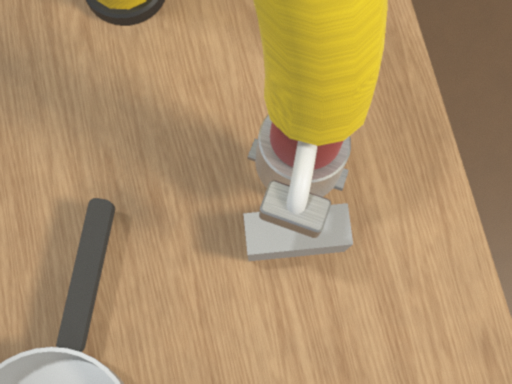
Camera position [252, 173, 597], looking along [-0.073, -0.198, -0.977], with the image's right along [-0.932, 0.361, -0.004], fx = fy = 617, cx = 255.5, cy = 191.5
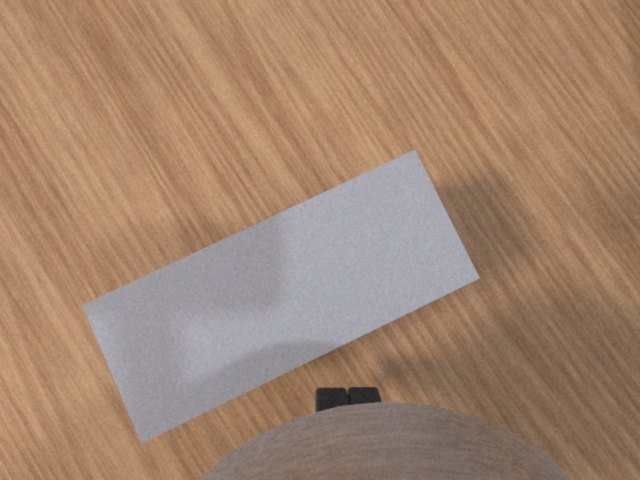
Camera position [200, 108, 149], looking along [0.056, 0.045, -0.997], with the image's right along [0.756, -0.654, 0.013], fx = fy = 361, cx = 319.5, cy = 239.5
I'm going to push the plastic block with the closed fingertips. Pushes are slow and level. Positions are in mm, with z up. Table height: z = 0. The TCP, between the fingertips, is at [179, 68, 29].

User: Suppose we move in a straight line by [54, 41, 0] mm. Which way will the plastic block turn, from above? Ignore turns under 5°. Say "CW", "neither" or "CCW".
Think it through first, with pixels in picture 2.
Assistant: The push goes from [346, 401] to [388, 198].
In picture 2, it goes mostly up.
The center of mass is at [290, 285].
The push's line passes right of the center of mass.
Pushing up, right of the center of mass, turns it counterclockwise.
Answer: CCW

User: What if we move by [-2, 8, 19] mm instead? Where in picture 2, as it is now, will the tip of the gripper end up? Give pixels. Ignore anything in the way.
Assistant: [329, 411]
